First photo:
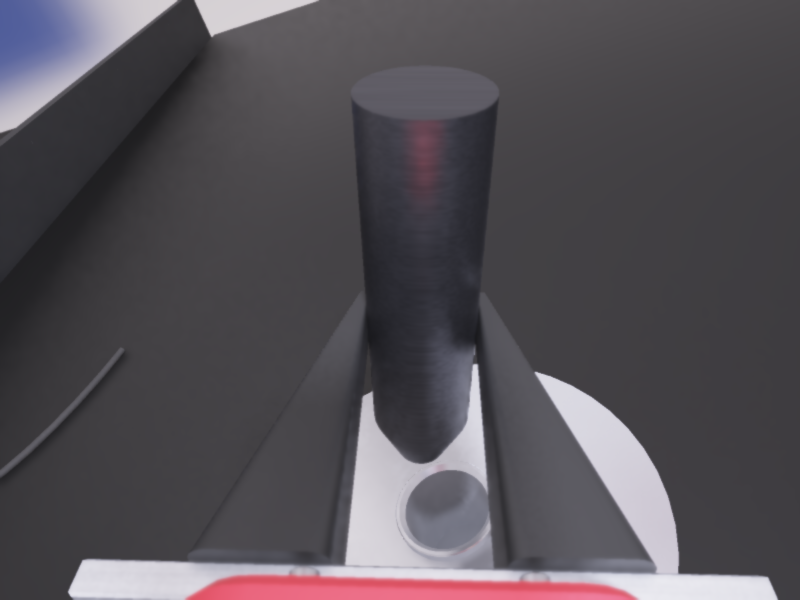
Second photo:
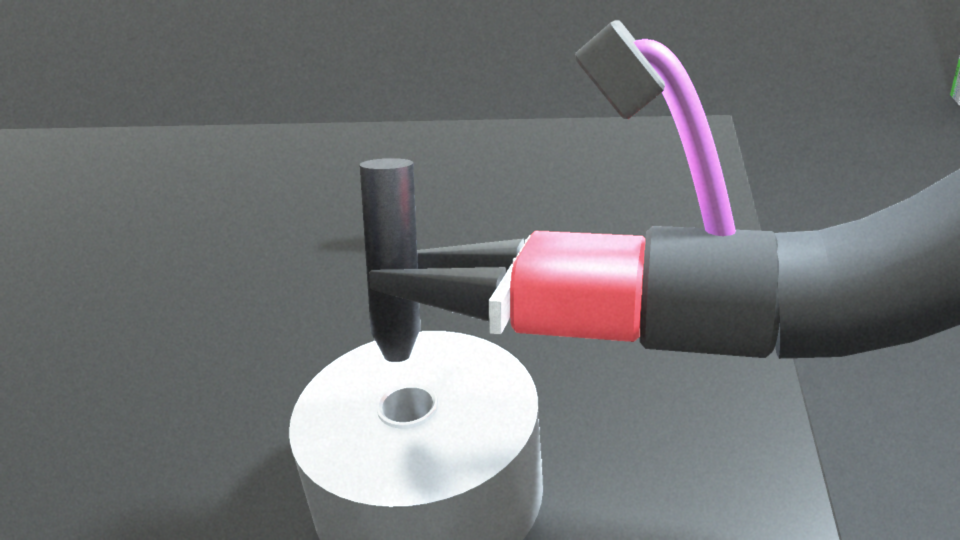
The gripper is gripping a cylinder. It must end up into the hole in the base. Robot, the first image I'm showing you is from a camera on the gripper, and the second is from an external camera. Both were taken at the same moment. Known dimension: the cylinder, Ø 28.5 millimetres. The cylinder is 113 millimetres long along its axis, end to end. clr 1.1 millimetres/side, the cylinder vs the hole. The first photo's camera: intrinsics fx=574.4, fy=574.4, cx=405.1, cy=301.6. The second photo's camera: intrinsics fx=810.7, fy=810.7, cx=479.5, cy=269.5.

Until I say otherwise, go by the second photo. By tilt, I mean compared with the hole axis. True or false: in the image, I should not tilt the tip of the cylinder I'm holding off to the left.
True
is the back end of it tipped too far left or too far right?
right
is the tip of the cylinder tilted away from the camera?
no
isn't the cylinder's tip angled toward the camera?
yes
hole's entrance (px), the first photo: [445, 504]
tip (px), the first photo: [420, 443]
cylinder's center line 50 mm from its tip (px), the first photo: [422, 329]
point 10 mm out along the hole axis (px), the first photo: [438, 489]
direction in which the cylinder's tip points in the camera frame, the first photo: [0.01, 0.76, 0.65]
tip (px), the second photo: [397, 357]
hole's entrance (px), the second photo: [407, 402]
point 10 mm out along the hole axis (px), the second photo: [404, 389]
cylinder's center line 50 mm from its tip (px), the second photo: [392, 275]
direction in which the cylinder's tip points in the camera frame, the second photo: [0.02, 0.95, 0.32]
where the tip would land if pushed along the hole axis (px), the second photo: [405, 402]
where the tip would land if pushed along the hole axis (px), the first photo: [445, 501]
